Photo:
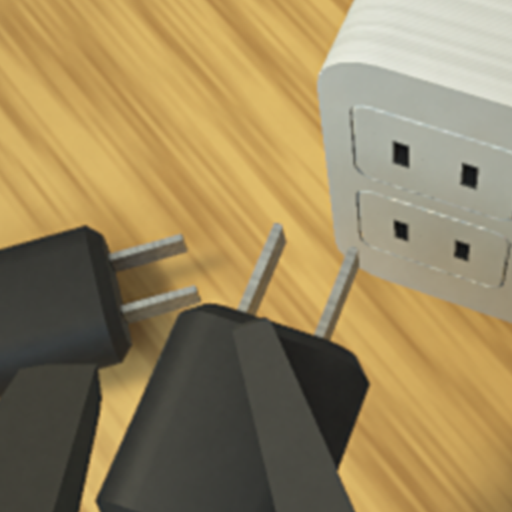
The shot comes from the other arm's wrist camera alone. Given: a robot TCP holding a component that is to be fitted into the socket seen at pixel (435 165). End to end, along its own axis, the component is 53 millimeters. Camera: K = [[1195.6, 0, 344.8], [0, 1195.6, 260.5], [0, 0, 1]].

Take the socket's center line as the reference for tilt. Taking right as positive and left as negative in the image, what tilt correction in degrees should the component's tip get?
2°
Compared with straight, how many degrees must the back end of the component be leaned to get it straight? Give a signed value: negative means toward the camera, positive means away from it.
-2°
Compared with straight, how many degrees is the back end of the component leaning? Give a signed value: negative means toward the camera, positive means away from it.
+2°
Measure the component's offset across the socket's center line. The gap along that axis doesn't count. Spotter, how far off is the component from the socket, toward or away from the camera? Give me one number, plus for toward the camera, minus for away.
+8.6 mm
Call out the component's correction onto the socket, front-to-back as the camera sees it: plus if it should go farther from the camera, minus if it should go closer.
+8.6 mm
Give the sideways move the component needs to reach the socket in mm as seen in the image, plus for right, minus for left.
+12.9 mm
